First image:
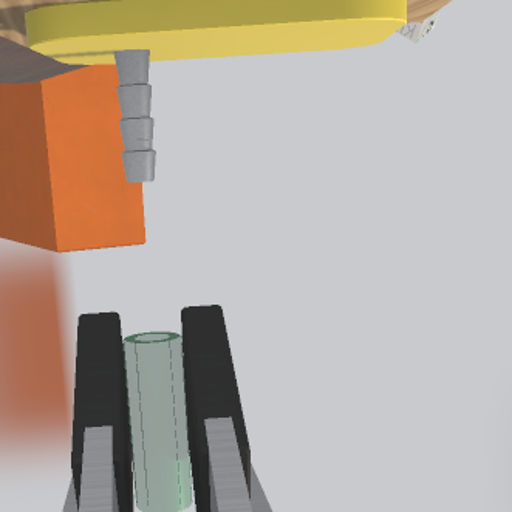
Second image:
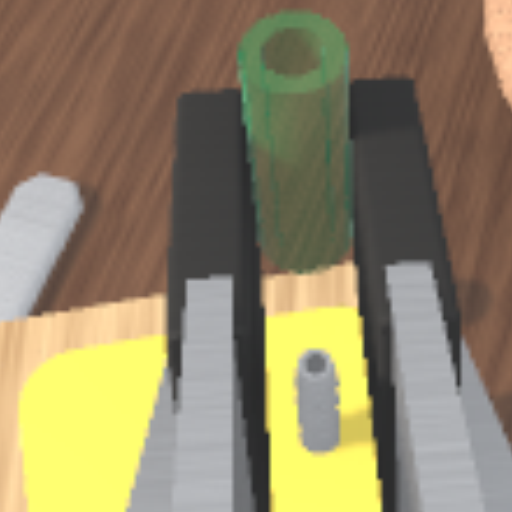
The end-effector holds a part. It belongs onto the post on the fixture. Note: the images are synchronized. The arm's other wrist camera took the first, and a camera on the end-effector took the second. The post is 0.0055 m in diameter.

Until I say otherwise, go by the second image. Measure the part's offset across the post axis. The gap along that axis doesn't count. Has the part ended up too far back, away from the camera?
Yes
